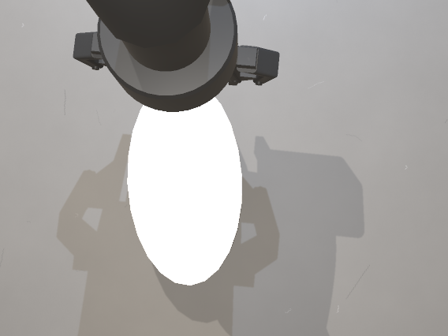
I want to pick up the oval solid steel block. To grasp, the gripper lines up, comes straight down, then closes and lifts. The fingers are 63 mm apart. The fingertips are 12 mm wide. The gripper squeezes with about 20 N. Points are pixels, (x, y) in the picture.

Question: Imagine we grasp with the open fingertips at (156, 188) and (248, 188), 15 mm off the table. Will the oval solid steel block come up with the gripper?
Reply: No.
